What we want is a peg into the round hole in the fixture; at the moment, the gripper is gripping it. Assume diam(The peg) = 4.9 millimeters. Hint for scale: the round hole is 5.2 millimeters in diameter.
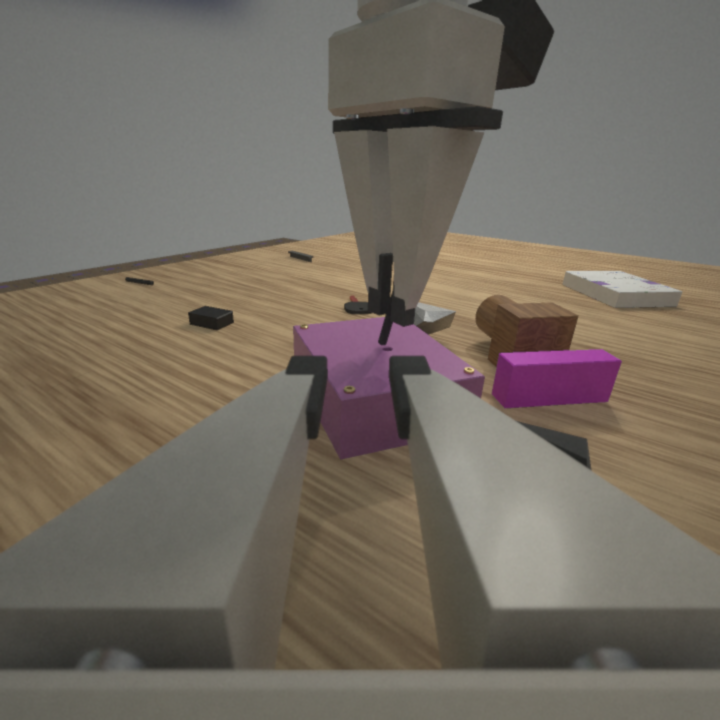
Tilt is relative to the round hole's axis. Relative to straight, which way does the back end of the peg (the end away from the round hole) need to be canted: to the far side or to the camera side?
Far side
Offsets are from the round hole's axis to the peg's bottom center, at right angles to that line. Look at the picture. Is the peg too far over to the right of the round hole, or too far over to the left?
left
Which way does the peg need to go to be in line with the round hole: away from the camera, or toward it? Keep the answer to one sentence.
It needs to go toward the camera.
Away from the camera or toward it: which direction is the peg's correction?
Toward the camera.
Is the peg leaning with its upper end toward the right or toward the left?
Its upper end is leaning toward the right.
